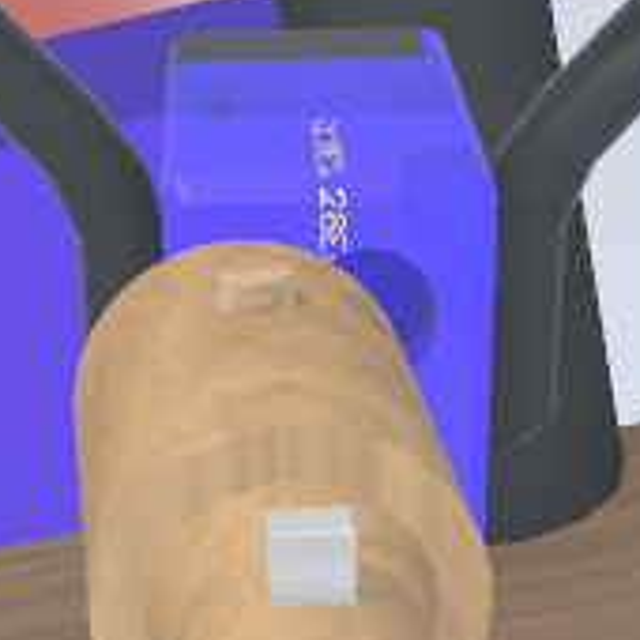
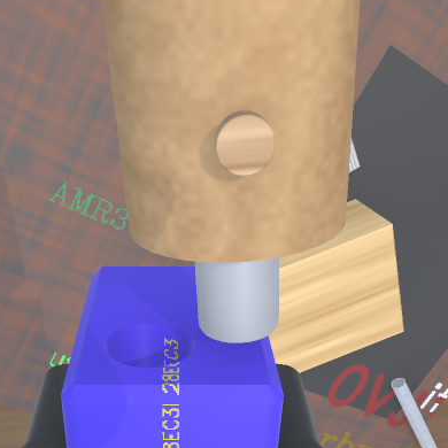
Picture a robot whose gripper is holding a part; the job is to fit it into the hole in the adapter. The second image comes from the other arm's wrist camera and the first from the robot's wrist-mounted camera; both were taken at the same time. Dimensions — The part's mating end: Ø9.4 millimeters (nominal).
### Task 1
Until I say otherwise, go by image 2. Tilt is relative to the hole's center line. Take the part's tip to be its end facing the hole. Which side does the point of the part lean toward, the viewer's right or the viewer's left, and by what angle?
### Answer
The viewer's right, 5°

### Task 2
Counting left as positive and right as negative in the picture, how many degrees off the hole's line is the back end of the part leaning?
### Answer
5°

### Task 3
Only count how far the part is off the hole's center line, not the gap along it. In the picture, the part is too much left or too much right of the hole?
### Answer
Too much right
